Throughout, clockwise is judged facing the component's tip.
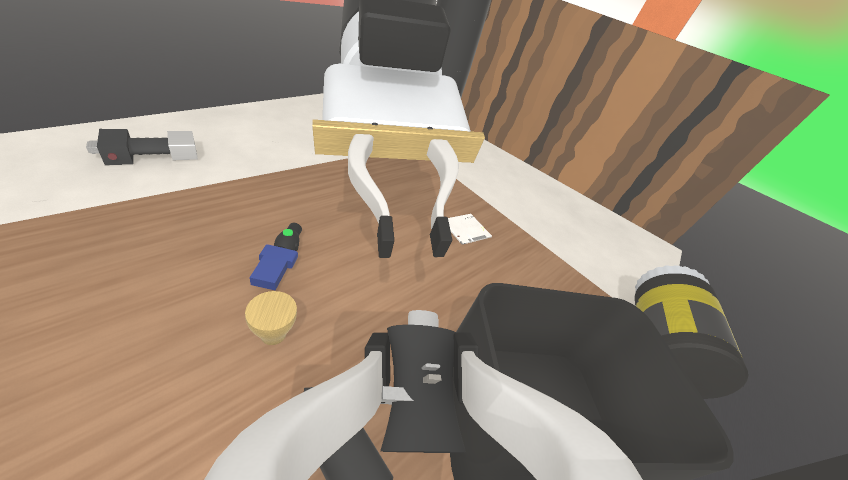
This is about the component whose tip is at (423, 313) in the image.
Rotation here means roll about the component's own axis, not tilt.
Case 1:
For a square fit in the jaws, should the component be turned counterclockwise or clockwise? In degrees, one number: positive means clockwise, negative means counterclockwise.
+19
